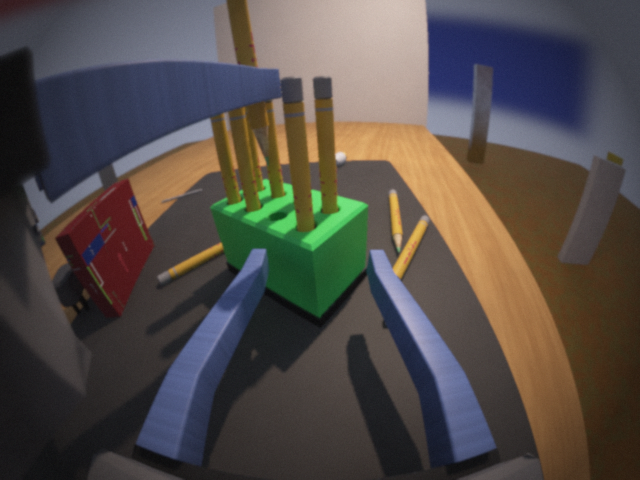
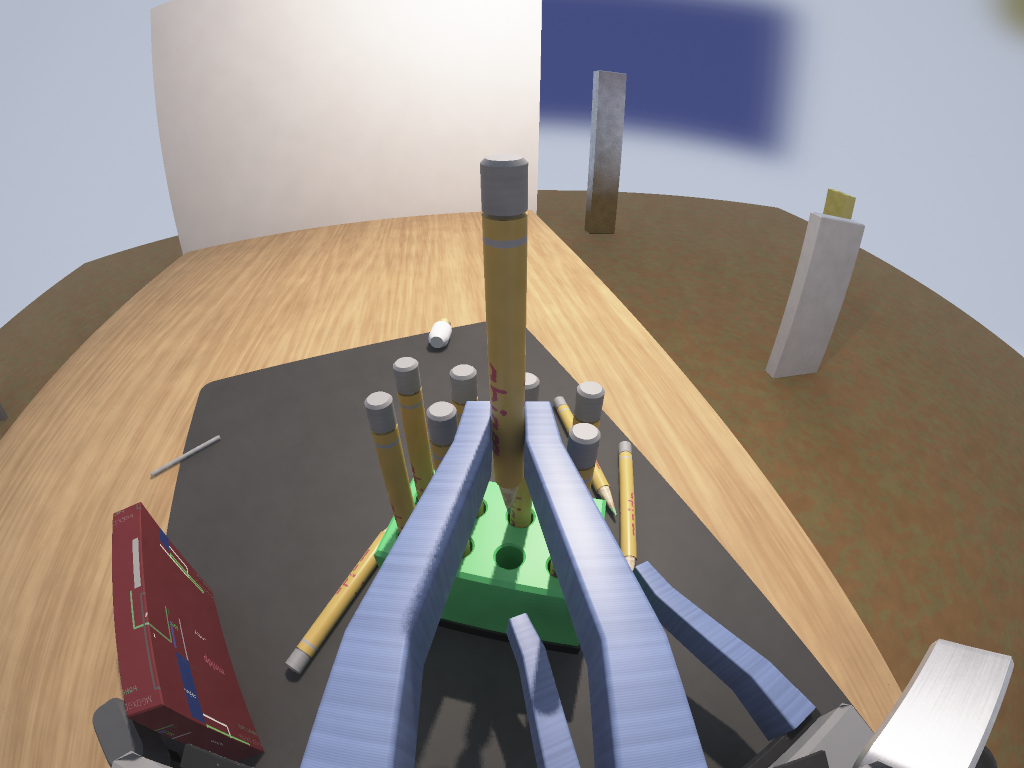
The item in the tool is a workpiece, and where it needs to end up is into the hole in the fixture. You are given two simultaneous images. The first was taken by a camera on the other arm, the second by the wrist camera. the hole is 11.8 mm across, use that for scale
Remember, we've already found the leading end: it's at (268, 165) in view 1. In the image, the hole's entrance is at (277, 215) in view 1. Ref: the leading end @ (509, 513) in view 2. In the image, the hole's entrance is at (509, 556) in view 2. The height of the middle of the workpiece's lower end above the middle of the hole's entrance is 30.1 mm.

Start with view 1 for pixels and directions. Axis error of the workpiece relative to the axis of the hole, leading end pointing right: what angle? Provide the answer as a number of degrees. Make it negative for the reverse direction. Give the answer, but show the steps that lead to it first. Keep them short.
Leading end at (268, 165)
50 mm back along its center line: (248, 71)
If it were straight, that would be at (256, 70)
The difference has a component of 7.2 px left
At about 2.13 px/mm, that's 7.2 / 2.13 = 3.4 mm
Its upper end leans asin(3.4 / 50) = 4° that way, so its leading end points right
=> +4
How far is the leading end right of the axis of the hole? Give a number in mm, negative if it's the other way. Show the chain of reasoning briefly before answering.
Leading end at (268, 165), hole at (277, 215)
Gap along the axis ≈ 30.1 mm
Pushed straight in, it lands at (276, 215)
Its miss has a component of 0.7 px left
Scale that way ≈ 1.73 px/mm
Offset = 0.7 / 1.73 = 0.4 mm
=> -0.4
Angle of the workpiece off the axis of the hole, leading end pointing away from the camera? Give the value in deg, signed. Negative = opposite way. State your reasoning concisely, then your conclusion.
If it were straight, the workpiece would be seen about 74° from end-on
It's seen about 70° from end-on
Its upper end leans 74 - 70 = 4° closer to the camera, so its leading end points farther from the camera
=> +4
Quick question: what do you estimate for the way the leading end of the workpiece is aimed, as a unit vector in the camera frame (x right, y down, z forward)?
[0.12, 0.77, 0.62]
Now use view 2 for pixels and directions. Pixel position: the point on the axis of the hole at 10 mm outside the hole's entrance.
(509, 543)
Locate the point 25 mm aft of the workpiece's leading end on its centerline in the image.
(508, 470)
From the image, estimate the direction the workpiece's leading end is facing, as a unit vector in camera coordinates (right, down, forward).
[0.01, 0.76, 0.65]
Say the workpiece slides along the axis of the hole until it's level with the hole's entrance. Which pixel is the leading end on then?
(508, 557)
